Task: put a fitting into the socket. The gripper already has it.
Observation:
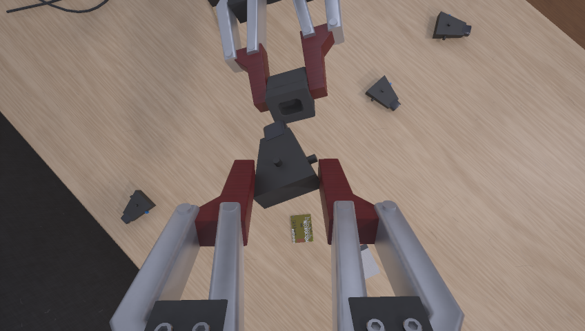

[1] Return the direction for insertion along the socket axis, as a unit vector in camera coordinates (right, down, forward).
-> [0.01, -0.71, 0.71]
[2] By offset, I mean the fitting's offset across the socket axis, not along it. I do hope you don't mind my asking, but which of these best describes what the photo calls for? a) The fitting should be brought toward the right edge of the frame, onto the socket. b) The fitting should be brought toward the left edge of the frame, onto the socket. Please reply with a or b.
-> a
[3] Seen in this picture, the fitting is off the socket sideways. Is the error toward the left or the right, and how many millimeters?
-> Toward the left, 7.4 mm
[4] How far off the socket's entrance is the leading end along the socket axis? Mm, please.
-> 23.3 mm
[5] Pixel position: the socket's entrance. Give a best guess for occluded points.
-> (290, 107)
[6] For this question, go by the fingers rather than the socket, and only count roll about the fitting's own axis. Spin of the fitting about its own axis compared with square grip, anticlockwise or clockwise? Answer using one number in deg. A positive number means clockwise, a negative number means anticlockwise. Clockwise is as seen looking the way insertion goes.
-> -23
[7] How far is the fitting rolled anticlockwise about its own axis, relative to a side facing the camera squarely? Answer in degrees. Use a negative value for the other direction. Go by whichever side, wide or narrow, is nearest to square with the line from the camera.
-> 17
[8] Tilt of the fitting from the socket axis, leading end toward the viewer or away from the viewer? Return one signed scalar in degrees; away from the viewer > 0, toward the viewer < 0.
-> -7
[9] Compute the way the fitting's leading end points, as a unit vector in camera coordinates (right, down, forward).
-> [-0.17, -0.79, 0.59]
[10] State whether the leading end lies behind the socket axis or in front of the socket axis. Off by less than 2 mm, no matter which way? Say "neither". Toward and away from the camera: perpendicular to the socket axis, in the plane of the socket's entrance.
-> In front
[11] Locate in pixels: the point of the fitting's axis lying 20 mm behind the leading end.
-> (281, 159)
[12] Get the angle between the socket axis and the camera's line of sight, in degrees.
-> 35
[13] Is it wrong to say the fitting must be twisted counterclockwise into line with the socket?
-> Yes
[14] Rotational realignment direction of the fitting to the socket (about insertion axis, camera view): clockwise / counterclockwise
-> clockwise
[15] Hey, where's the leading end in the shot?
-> (275, 127)
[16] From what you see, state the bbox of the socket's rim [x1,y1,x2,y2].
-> [278, 99, 302, 115]
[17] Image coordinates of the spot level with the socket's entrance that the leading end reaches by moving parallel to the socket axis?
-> (277, 100)
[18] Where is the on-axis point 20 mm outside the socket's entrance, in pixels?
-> (290, 130)
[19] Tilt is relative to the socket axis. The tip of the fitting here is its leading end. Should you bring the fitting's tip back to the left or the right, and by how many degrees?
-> The right, 11°
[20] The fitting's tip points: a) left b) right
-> a
